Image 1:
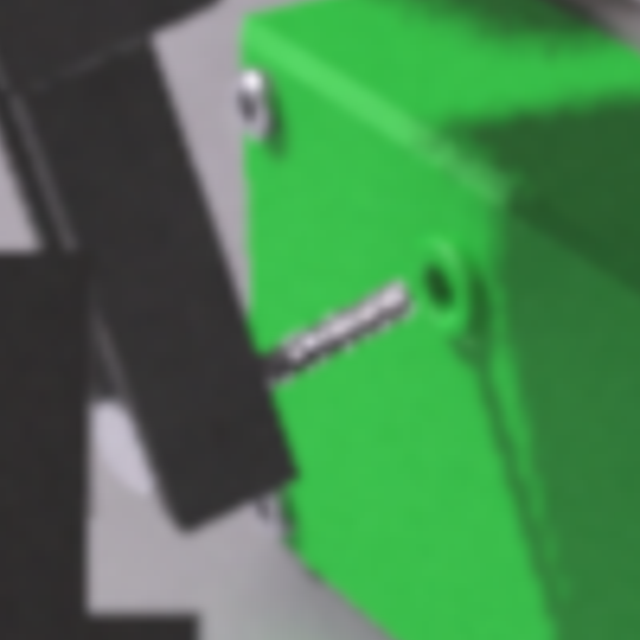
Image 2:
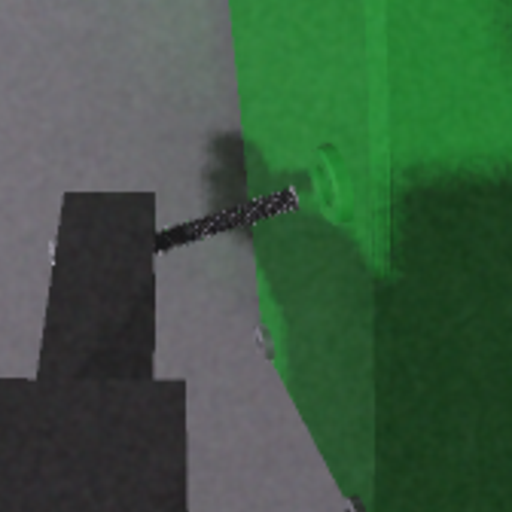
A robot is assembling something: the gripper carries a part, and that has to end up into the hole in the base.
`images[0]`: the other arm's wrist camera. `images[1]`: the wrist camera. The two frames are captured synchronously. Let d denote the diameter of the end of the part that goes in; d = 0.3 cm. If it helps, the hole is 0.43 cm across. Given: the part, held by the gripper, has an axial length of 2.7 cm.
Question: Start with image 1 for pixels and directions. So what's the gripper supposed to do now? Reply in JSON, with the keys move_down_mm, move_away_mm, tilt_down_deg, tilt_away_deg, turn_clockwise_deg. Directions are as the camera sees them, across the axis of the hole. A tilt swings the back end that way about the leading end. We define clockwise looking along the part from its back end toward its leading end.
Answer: {"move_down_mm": 0.4, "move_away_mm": 0.3, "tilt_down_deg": -10, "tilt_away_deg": 4, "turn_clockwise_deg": 0}
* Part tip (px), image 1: [402, 298]
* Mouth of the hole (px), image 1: [437, 293]
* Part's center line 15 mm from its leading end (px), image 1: [250, 380]
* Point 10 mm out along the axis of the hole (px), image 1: [325, 327]
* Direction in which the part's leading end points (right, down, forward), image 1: [0.79, -0.43, 0.44]
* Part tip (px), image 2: [296, 197]
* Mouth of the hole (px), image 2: [322, 187]
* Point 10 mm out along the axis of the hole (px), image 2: [235, 210]
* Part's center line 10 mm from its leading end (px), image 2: [208, 225]
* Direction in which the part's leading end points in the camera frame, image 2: [0.95, -0.31, -0.01]
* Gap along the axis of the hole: 3.2 mm
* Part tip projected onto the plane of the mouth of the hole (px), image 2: [324, 189]
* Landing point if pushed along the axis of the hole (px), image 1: [438, 287]
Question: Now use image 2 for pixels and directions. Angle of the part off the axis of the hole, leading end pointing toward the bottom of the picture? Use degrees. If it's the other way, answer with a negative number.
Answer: -3
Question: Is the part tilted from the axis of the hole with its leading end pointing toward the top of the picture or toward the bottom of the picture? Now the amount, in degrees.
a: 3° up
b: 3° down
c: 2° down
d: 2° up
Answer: a
